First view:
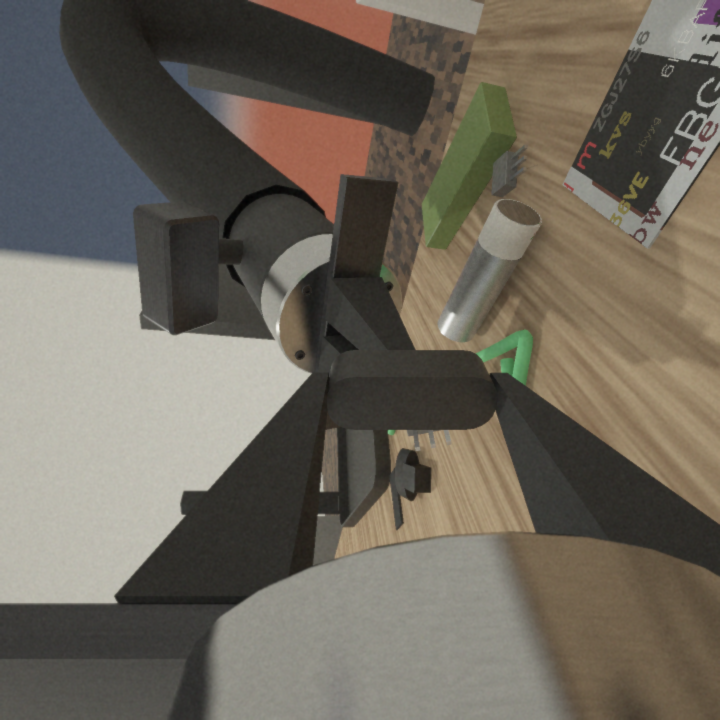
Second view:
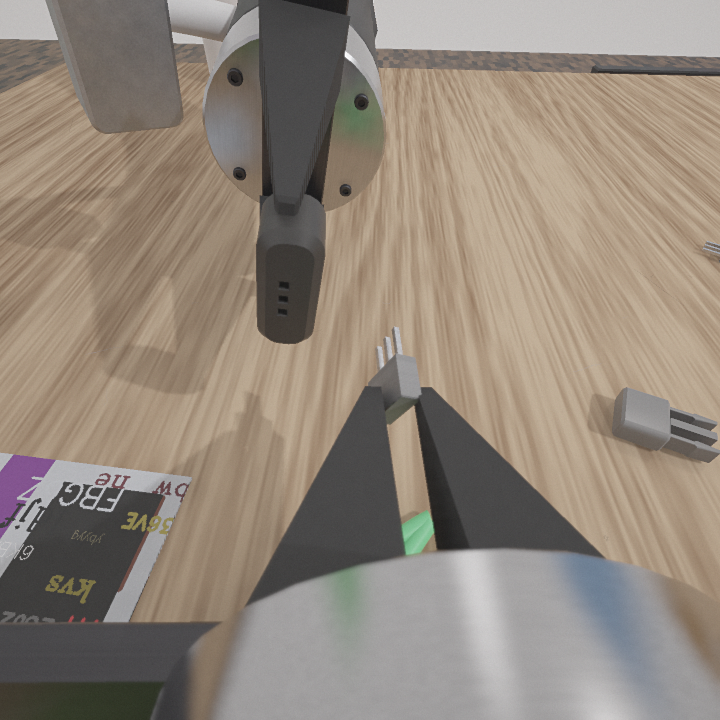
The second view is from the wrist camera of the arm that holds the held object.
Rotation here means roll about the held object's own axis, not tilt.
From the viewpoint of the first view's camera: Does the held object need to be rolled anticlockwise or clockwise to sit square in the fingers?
Clockwise
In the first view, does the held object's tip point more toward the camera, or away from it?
Toward
